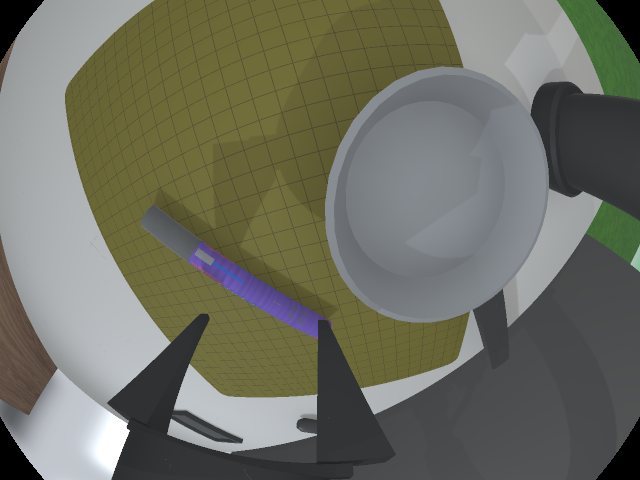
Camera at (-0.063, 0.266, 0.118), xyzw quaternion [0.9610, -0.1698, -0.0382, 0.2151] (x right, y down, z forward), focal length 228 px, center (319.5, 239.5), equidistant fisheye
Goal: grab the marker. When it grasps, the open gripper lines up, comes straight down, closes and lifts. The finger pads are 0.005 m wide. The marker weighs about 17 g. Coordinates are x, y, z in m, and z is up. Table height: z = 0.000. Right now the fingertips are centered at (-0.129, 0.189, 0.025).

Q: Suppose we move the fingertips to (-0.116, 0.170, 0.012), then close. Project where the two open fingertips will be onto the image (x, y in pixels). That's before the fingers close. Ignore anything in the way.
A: (245, 319) and (347, 321)

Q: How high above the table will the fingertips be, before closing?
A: 0.012 m

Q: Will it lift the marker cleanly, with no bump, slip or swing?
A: No

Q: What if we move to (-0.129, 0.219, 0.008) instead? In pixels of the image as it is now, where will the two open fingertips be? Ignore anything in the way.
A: (193, 262) and (299, 263)

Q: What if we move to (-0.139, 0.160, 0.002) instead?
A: (231, 323) and (319, 327)
